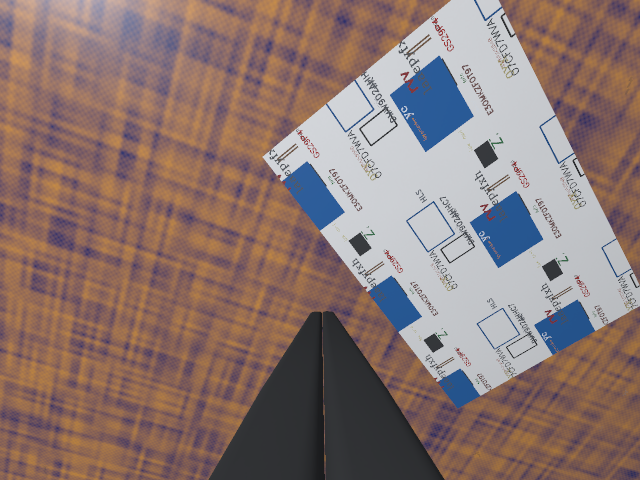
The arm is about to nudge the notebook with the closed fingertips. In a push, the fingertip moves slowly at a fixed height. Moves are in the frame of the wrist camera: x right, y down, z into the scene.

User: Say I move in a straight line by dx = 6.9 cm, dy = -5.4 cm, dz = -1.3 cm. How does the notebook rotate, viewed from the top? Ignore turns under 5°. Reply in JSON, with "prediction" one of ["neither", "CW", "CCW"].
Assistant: {"prediction": "CW"}

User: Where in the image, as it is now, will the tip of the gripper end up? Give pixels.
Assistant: [487, 195]

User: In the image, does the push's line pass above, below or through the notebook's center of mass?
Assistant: Above it
